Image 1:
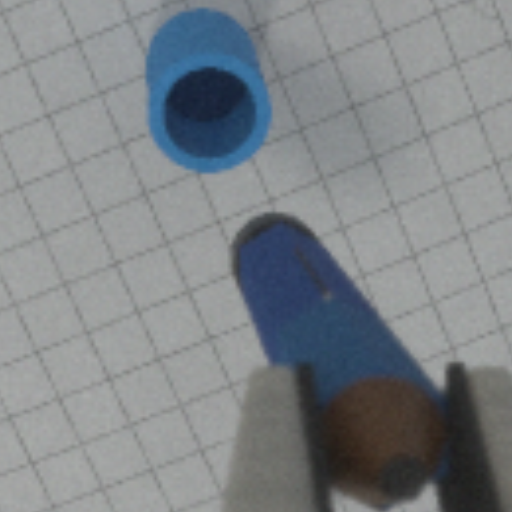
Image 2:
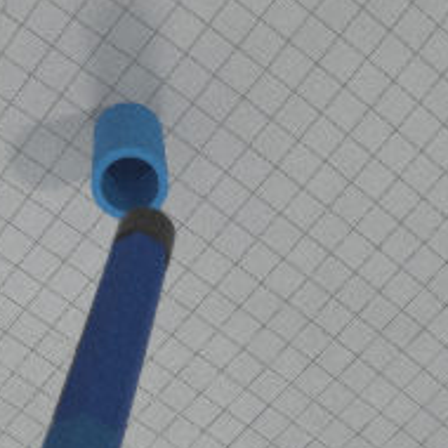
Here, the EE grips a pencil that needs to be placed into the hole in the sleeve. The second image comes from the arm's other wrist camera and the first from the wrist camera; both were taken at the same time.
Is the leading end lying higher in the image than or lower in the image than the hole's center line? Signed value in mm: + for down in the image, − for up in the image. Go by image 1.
6

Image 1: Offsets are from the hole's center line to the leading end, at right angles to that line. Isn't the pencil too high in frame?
No

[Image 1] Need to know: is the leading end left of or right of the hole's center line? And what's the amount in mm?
Right, 6 mm

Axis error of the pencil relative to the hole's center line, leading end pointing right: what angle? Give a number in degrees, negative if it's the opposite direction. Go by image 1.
0

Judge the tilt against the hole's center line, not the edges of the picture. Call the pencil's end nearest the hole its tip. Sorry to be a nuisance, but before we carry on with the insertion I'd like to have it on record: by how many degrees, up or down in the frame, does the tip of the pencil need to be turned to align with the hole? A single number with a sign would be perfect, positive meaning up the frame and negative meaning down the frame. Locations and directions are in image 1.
+10°

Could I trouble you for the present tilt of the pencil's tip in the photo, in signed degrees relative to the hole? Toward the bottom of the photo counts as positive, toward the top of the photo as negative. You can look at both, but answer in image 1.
+10°
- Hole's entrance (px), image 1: (209,113)
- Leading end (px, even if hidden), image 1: (274,256)
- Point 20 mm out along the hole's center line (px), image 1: (215,152)
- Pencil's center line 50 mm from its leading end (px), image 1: (322,338)
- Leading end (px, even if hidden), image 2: (147,230)
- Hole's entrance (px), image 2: (129,184)
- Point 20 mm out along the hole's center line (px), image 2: (130,222)
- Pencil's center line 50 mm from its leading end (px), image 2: (94,406)
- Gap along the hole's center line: 42 mm
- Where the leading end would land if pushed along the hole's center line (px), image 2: (142,148)
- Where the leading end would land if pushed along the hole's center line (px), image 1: (252,158)
